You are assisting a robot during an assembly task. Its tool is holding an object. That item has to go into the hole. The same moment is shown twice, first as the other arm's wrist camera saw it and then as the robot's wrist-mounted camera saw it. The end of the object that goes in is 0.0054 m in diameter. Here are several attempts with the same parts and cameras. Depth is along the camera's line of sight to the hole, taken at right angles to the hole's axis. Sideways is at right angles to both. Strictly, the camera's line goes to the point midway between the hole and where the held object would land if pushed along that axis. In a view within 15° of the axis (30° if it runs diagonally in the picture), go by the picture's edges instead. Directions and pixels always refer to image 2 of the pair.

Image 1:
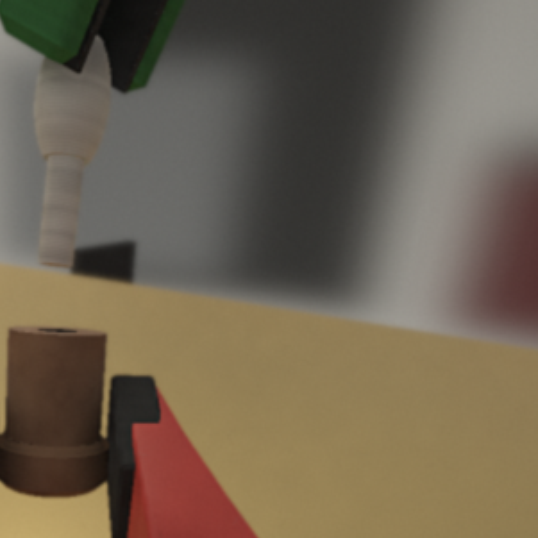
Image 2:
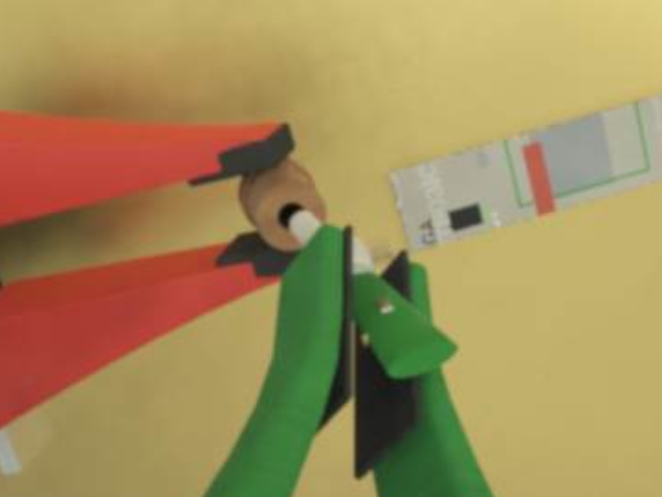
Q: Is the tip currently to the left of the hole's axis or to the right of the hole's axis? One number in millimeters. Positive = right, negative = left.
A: 0.4
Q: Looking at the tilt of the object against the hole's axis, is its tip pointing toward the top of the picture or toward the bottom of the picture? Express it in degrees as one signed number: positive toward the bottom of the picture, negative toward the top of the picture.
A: -2
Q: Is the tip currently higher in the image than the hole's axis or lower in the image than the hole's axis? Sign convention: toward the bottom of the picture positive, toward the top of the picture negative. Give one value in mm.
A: -1.0
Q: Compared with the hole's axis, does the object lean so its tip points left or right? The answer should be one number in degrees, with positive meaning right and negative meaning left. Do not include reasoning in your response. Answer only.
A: -5
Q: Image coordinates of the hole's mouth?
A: (291, 216)

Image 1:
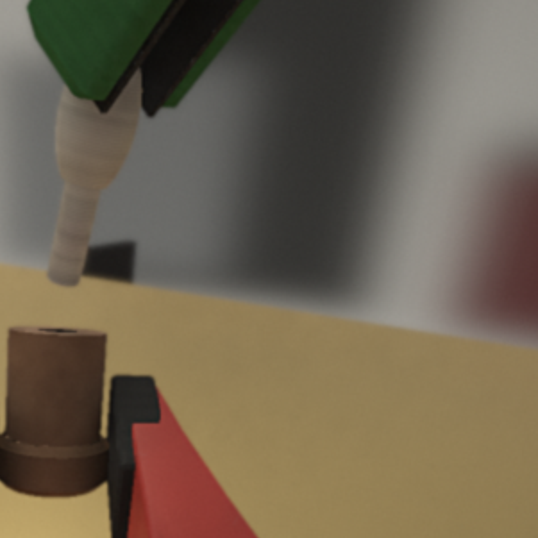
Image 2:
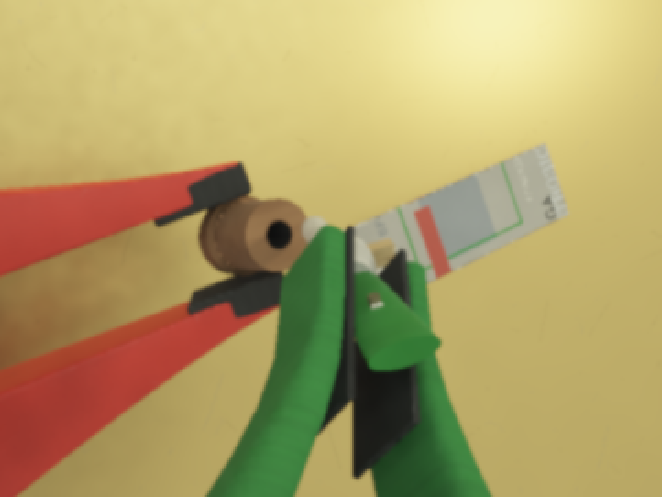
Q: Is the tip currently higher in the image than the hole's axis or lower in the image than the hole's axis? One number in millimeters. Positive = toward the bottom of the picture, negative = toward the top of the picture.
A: -1.1
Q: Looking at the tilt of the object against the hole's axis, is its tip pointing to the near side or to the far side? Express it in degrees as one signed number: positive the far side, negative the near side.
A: 17
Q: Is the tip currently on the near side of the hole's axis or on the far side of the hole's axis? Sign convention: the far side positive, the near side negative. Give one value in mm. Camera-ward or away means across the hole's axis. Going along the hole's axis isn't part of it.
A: 4.1
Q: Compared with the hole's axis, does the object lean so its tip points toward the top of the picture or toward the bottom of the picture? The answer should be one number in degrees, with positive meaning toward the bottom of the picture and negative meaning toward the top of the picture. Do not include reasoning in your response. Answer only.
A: -16
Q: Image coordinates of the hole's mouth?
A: (279, 234)

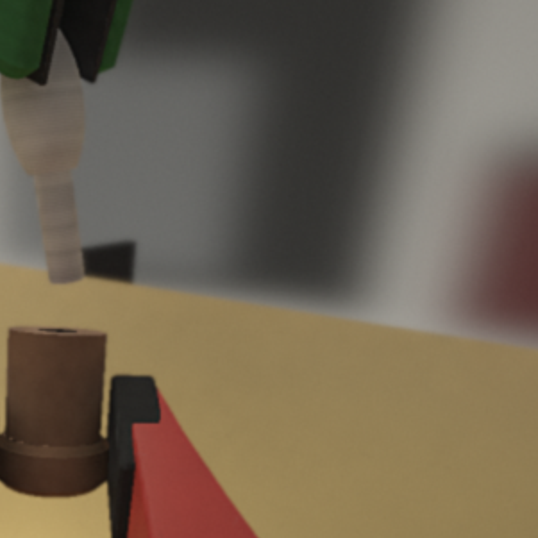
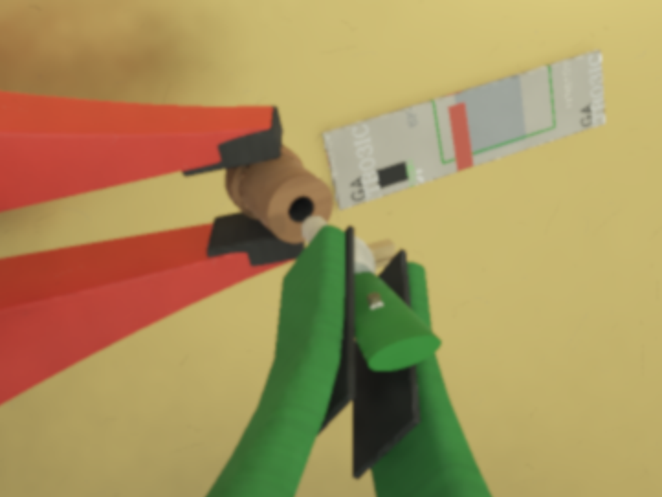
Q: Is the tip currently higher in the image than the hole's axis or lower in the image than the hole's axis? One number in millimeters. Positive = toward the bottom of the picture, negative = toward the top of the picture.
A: 1.3
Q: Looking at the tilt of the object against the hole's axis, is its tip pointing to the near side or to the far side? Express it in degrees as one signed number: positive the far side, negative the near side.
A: 15
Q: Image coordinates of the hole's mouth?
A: (301, 209)

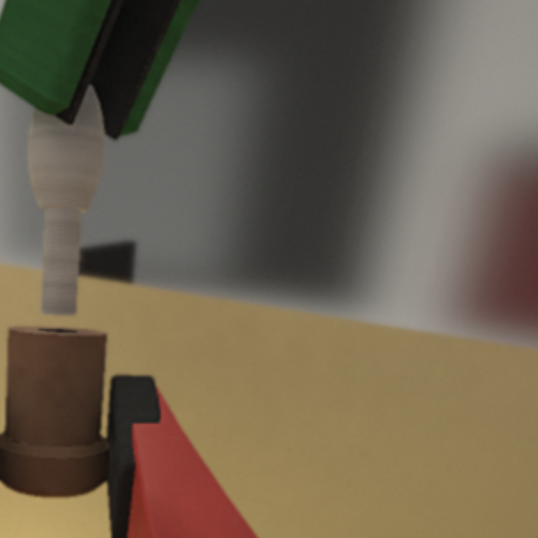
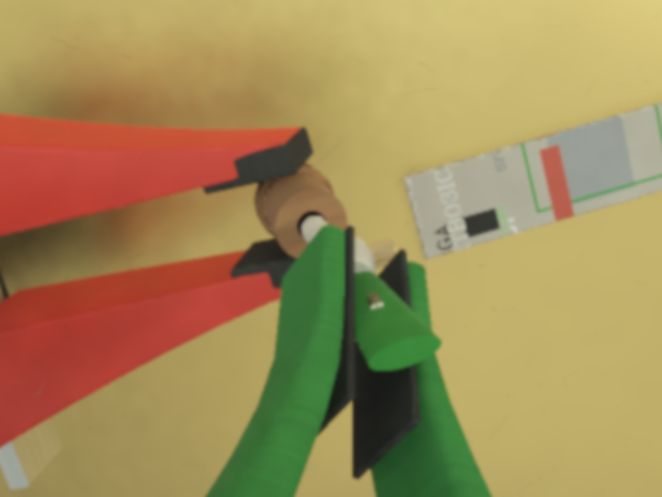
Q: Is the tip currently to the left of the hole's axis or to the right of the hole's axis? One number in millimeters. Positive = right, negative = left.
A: 0.0
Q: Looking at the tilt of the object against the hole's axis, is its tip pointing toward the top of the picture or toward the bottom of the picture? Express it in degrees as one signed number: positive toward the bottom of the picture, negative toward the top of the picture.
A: 0
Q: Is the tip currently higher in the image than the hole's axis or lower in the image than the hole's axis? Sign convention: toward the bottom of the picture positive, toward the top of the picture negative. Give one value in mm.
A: 0.0
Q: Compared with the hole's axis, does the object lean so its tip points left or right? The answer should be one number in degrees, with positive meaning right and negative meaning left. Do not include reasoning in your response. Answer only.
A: 0
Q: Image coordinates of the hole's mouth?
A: (311, 225)

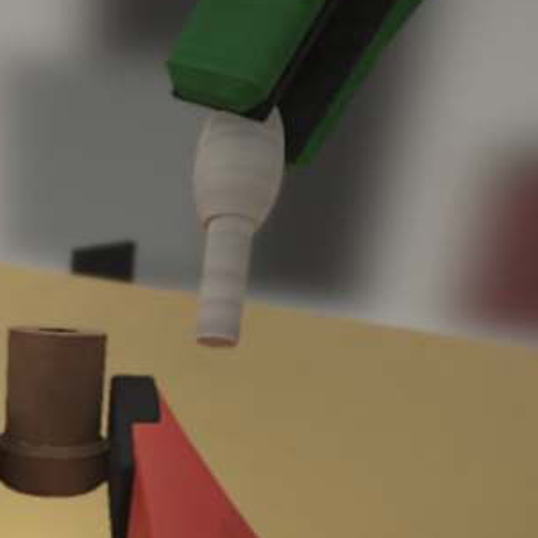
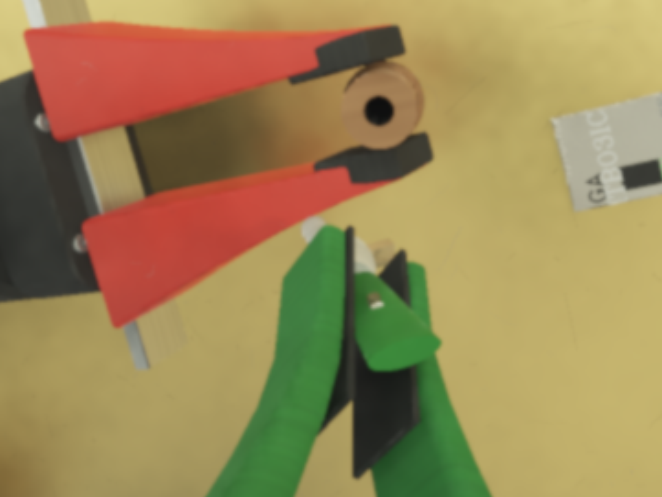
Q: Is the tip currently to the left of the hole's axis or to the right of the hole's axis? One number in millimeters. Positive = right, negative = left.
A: -12.9
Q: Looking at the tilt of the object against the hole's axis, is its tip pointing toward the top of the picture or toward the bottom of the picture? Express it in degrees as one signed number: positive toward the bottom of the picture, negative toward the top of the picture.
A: -1
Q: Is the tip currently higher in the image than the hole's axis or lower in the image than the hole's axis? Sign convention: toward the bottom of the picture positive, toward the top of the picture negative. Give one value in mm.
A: 23.9
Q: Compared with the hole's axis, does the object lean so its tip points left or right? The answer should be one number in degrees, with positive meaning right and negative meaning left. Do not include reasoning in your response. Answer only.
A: -19
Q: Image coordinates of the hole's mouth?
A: (378, 111)
